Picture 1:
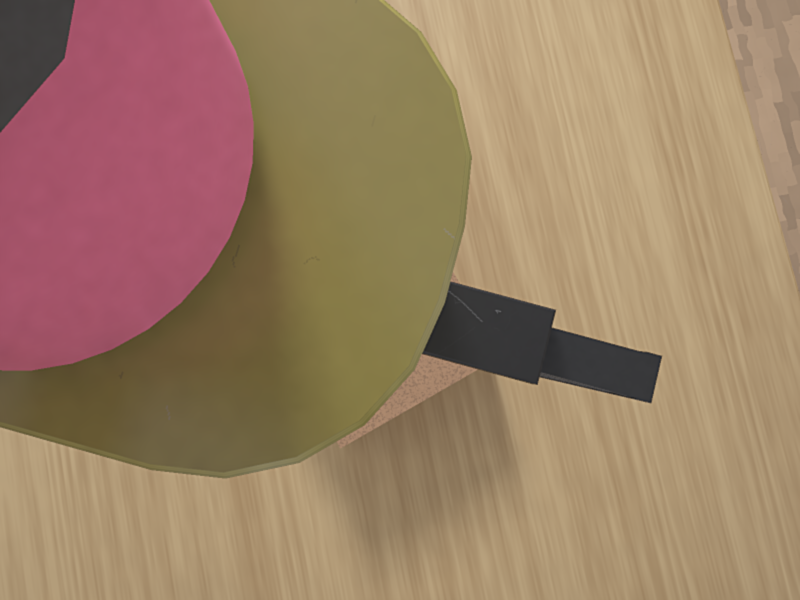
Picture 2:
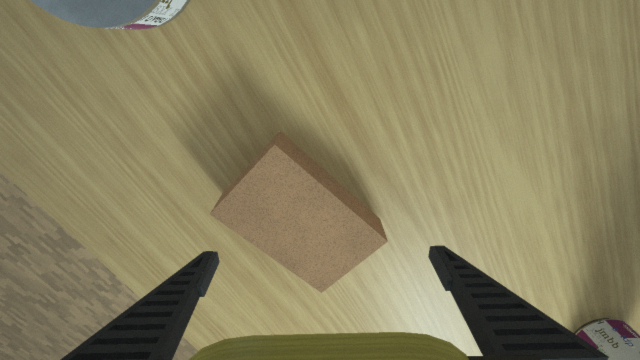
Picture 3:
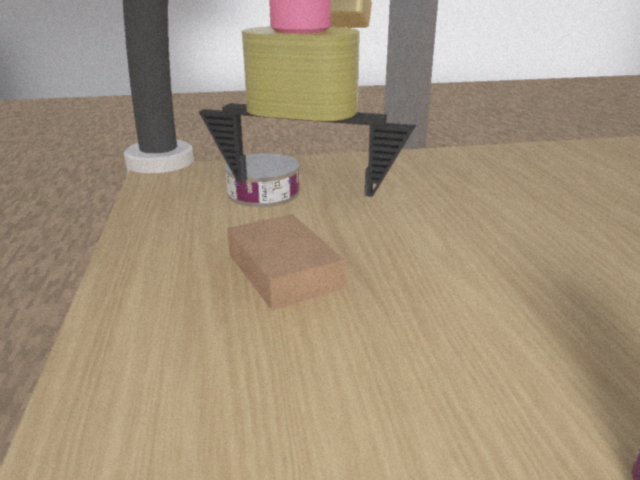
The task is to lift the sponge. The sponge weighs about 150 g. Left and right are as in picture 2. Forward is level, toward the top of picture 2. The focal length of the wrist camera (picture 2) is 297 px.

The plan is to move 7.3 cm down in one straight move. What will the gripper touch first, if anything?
The sponge

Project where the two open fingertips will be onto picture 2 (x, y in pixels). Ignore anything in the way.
(249, 189) and (394, 186)

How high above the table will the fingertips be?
0.2 cm

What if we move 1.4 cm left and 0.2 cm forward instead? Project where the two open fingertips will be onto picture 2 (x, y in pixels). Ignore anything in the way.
(189, 253) and (400, 248)

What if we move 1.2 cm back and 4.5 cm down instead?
(242, 225) and (402, 221)

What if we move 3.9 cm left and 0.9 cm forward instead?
(136, 243) and (351, 237)

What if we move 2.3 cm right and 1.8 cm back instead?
(267, 282) and (467, 277)

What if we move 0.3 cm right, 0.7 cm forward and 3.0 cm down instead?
(237, 213) and (417, 208)
